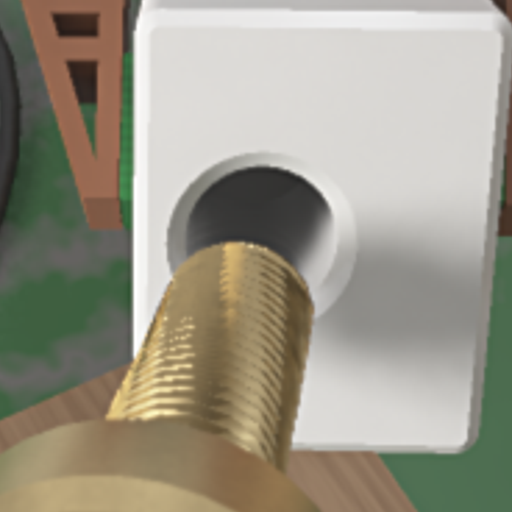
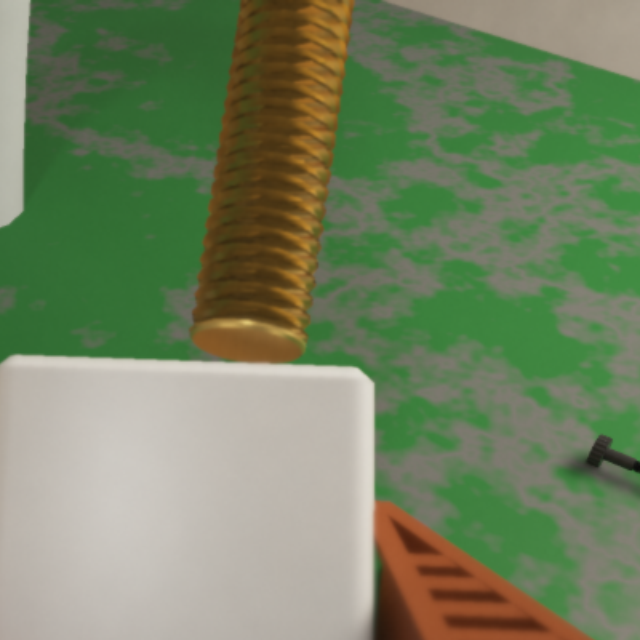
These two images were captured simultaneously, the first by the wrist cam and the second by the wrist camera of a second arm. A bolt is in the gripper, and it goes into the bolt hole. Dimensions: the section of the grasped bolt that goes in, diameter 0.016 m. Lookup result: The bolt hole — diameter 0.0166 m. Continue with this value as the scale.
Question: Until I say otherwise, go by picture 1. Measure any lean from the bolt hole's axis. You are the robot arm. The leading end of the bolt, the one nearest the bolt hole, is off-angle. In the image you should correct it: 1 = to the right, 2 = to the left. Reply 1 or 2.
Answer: 2

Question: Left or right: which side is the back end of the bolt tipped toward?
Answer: Left

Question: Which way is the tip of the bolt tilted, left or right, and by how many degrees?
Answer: Right, 6 degrees

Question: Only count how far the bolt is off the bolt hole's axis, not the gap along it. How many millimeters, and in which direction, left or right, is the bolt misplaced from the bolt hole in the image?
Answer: 3 mm, left

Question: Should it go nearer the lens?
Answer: Yes

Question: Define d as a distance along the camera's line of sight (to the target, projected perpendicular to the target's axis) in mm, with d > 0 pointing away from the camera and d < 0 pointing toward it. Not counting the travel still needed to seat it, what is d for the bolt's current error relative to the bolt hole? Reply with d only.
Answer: 4

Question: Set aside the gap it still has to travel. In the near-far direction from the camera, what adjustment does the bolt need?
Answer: Move it nearer the camera.
